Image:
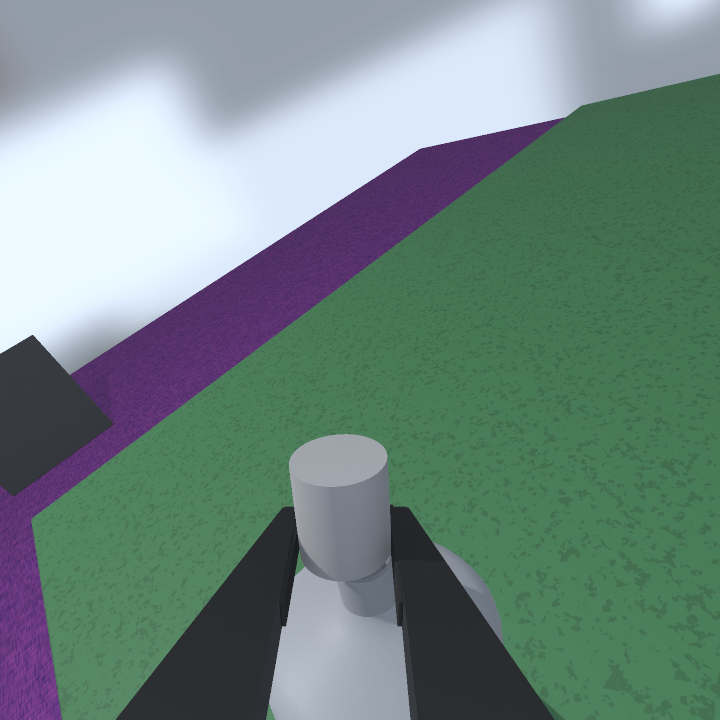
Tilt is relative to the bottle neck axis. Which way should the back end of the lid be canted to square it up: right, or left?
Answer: It should be canted left.
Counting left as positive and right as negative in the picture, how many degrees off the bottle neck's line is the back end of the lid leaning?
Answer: -7°
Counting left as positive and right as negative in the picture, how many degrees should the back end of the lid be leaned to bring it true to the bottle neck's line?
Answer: 7°
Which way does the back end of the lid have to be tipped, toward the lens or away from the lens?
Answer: Toward the lens
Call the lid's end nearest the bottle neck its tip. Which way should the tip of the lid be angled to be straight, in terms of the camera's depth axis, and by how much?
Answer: Away from the camera, 3°
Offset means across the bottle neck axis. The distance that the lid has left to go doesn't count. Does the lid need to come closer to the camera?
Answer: No.
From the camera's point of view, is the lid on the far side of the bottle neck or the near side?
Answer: The near side
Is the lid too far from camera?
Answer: No
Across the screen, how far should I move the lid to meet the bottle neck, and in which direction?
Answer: 3.6 mm to the right
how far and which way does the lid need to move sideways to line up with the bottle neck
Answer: 3.6 mm right
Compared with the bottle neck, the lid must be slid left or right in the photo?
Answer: Right
